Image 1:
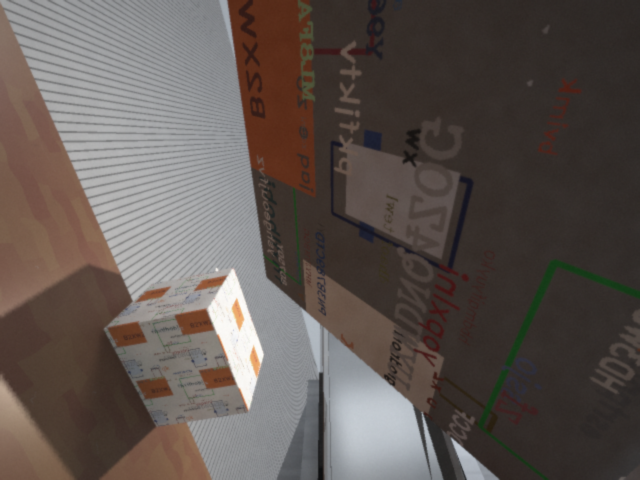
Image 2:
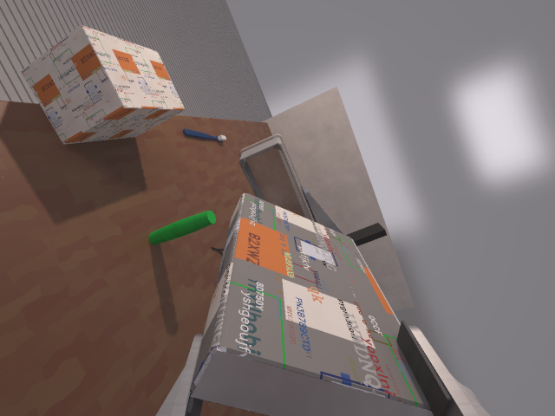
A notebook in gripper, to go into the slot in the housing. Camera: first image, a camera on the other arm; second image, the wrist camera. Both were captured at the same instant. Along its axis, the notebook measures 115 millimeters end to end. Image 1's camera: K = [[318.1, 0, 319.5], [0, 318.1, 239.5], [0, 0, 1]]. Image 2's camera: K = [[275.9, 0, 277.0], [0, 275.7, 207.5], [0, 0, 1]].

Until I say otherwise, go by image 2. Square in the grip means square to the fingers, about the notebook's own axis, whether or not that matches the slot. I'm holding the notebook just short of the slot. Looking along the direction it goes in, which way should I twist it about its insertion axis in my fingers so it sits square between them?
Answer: Counterclockwise
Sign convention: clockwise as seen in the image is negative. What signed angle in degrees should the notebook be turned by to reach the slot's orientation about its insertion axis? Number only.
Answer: -40.7
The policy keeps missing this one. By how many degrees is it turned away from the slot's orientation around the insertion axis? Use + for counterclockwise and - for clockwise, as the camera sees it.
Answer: 40.7°
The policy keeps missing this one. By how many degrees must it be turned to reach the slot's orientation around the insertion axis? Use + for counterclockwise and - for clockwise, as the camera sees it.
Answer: -40.7°
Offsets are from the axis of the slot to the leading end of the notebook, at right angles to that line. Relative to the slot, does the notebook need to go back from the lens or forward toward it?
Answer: Forward toward the lens, 7 mm.
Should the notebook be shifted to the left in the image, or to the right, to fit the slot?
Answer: It should be shifted to the left.
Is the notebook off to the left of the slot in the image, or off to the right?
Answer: It's off to the right.
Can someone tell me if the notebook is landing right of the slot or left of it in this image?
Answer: It's landing right of it.
